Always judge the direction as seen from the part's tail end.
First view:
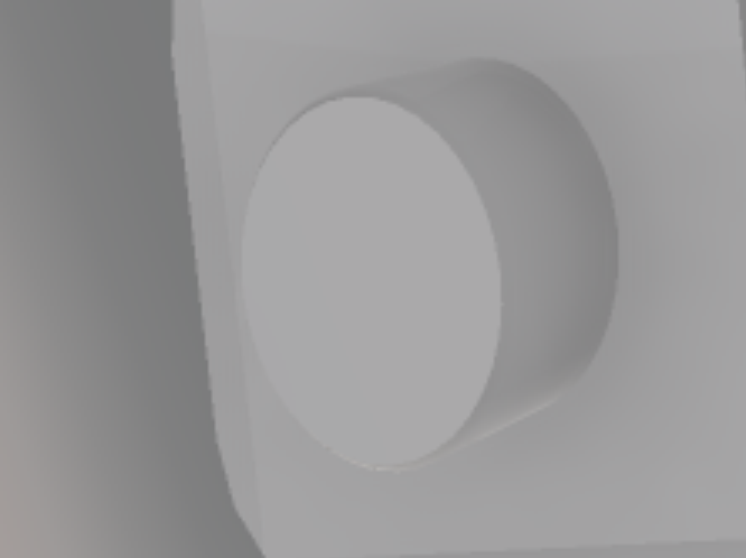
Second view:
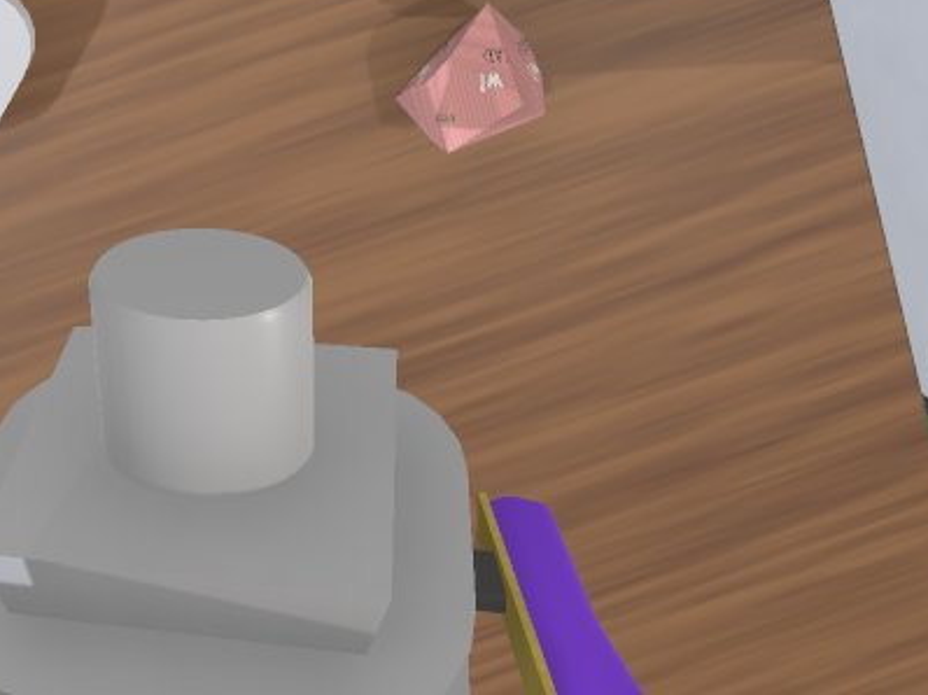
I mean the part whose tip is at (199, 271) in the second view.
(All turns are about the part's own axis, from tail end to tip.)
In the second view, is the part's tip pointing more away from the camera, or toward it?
toward
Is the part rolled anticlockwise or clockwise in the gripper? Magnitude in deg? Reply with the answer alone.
anticlockwise, 10°
